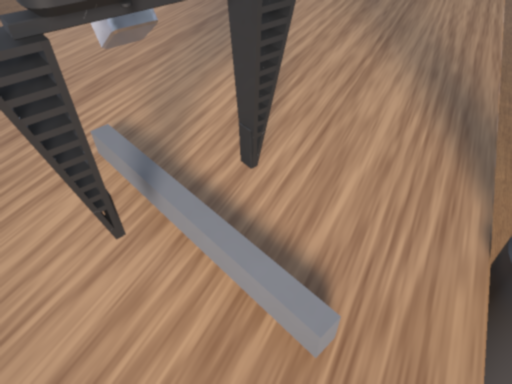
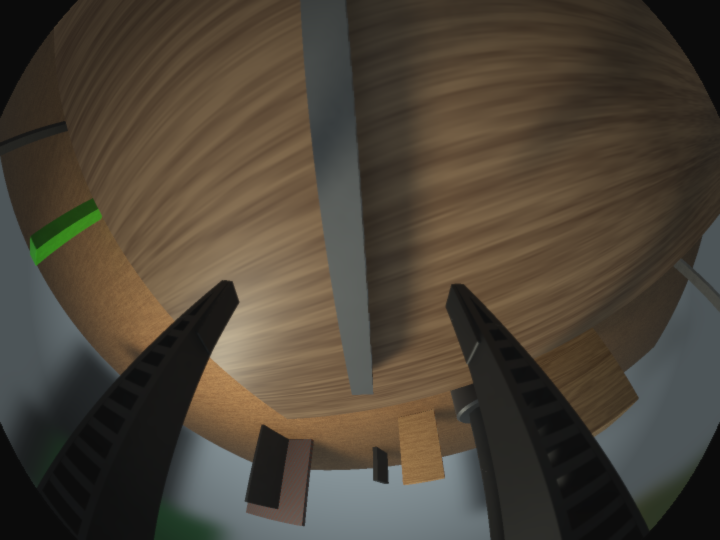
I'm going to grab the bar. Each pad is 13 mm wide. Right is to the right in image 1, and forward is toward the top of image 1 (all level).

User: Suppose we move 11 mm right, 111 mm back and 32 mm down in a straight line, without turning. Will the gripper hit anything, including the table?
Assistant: Yes
